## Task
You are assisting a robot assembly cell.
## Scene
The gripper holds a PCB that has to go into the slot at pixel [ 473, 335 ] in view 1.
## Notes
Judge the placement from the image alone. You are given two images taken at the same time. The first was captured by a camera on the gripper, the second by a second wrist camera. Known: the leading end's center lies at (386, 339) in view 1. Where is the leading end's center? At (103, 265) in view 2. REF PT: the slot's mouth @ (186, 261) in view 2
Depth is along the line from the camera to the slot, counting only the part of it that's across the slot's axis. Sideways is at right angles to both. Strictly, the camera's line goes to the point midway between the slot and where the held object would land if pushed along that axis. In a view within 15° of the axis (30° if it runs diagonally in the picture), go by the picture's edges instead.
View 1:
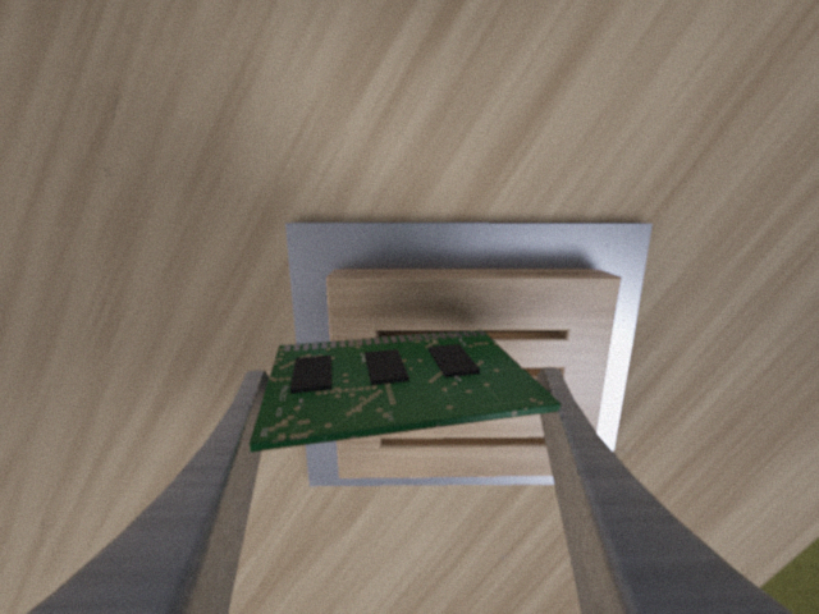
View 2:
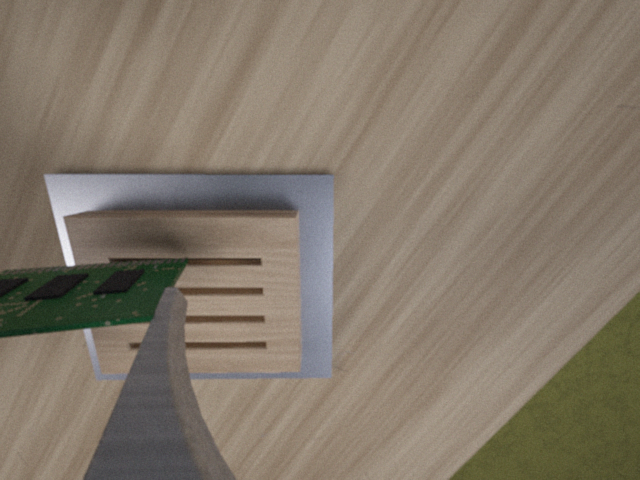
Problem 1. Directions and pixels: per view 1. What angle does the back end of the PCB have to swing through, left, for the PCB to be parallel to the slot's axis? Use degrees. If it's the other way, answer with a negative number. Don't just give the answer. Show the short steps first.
Leading end at (386, 339)
30 mm back along its center line: (412, 408)
If it were straight, that would be at (375, 404)
The difference has a component of 34.9 px right
At about 6.0 px/mm, that's 34.9 / 6.0 = 5.8 mm
Its back end leans asin(5.8 / 30) = 11° that way, so its leading end points left
So: 11

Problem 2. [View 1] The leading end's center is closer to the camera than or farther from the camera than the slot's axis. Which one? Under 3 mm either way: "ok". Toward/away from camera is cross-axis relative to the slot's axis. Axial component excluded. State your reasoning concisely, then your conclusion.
View 1: leading end at (386, 339), slot at (473, 335)
View 2: leading end at (103, 265), slot at (186, 261)
Let g be the gap along the axis, d the offset away from view 1's camera, and s the offset to the right in view 1
s ≈ -21.7 mm
In view 1 it looks -7.6 mm out along the axis: 0.38 g + 0.89 d + 0.27 s = -7.6
In view 2 it looks -14.6 mm across the axis (down is positive): 0.89 d + 0.47 s = -14.6
Solving: g = 7.0 mm, d = -4.9 mm
So: closer

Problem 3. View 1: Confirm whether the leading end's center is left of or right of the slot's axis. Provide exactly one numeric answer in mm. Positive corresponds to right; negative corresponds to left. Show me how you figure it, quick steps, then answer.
Leading end at (386, 339), slot at (473, 335)
Gap along the axis ≈ 7.1 mm
Pushed straight in, it lands at (388, 329)
Its miss has a component of 83.0 px left
Scale that way ≈ 3.83 px/mm
Offset = 83.0 / 3.83 = 21.7 mm
So: -21.7

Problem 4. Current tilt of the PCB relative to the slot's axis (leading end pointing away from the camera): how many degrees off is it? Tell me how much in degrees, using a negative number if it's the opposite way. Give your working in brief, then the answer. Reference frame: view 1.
If it were straight, the PCB would be seen about 21° from end-on
It's seen about 24° from end-on
Its back end leans 24 - 21 = 3° farther from the camera, so its leading end points closer to the camera
So: -3
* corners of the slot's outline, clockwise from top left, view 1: (377, 330), (568, 330), (567, 339), (377, 339)
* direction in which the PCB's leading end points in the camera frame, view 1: [-0.22, -0.31, 0.93]
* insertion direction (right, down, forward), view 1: [-0.02, -0.27, 0.96]
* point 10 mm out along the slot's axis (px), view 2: (171, 273)
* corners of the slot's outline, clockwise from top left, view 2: (110, 258), (260, 258), (261, 265), (111, 265)
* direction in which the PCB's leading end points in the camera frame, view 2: [-0.22, -0.31, 0.93]
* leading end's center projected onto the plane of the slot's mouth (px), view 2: (118, 257)
